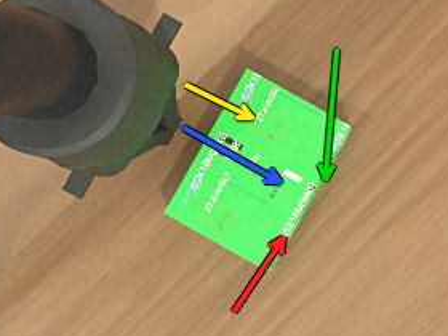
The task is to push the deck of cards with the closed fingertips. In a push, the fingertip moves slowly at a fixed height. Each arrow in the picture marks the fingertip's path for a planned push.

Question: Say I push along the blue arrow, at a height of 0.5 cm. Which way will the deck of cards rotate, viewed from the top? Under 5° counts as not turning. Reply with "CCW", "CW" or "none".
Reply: none

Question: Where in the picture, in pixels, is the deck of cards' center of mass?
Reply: [259, 170]

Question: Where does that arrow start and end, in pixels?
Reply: From [184, 128] to [279, 181]
